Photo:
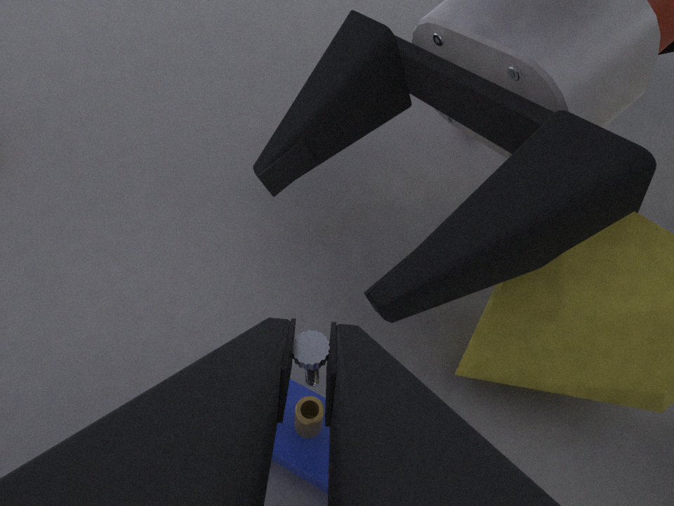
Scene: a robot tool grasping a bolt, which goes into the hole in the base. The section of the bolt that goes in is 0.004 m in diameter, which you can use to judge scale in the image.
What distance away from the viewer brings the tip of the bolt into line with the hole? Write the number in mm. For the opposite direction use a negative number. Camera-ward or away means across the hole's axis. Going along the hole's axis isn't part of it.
-5

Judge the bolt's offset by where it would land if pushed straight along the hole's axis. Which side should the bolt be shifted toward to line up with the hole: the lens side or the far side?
the lens side

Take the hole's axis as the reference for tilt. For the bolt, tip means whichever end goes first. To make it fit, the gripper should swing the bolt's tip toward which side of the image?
Left

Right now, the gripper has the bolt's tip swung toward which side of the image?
Right

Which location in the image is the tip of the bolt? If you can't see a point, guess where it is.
(312, 380)

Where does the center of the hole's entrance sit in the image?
(309, 409)

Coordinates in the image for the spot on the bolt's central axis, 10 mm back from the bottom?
(311, 363)

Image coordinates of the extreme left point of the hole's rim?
(300, 408)

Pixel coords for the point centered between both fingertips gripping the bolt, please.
(311, 343)

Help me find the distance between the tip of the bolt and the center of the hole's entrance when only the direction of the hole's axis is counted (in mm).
9

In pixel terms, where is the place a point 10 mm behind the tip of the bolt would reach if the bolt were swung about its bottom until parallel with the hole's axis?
(314, 363)

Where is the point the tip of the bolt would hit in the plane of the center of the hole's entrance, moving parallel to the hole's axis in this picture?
(311, 393)

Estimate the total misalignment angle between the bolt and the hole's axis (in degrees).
3.9
